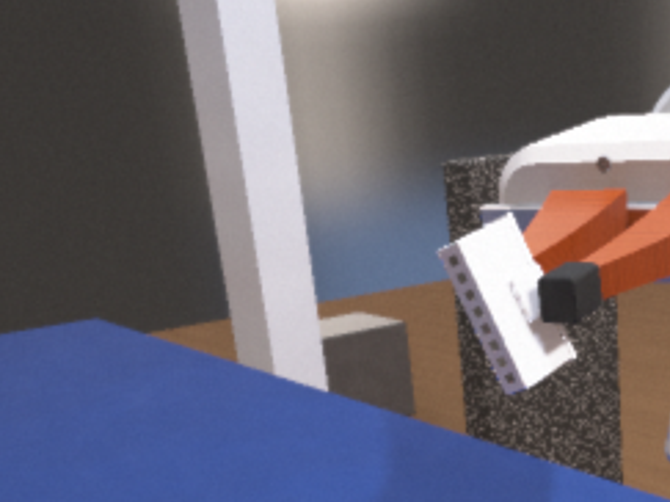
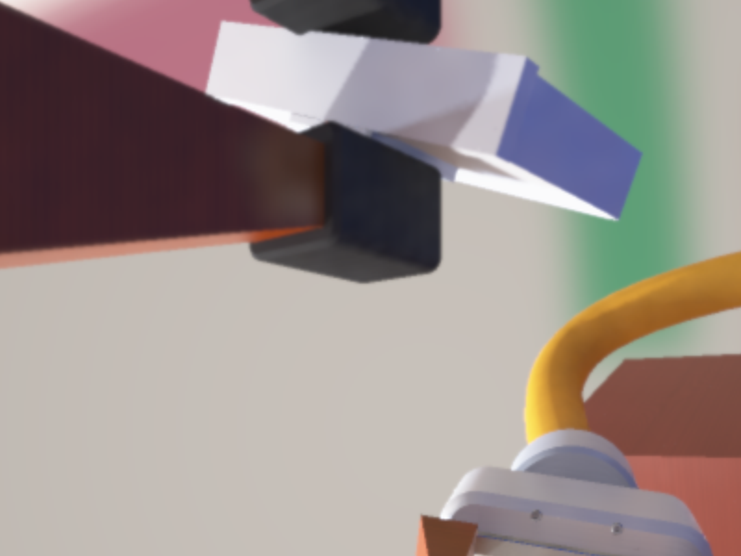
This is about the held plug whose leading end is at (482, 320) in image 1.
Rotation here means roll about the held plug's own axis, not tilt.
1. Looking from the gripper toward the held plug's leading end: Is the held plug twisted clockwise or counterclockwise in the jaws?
Clockwise
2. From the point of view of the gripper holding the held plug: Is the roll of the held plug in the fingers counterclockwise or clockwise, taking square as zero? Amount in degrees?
Clockwise, 22°
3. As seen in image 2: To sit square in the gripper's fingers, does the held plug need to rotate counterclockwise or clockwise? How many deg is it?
Counterclockwise, 22°
